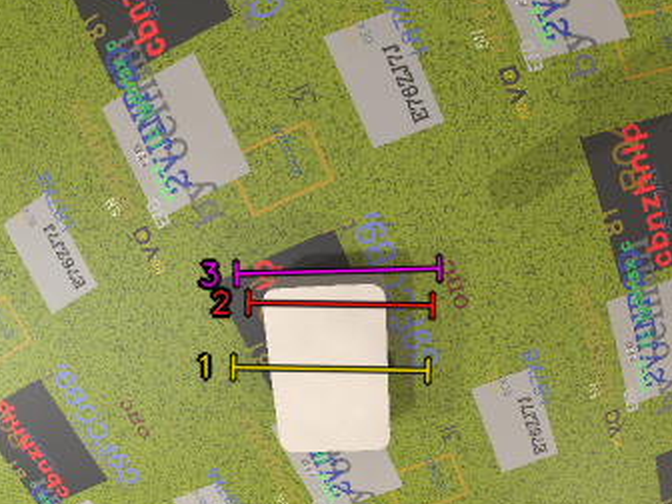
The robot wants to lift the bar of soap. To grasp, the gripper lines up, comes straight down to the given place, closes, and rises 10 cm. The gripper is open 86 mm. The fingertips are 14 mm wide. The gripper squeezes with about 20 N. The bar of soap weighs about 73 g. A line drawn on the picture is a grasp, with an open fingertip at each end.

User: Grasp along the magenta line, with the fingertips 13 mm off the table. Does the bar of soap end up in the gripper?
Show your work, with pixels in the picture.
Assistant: Open fingertips: (236, 273) and (439, 268)
Way in: clear.
The fingers overlap it by 10 mm from their tips.
They only catch its edge, so the first finger pushes it aside.
Answer: No.
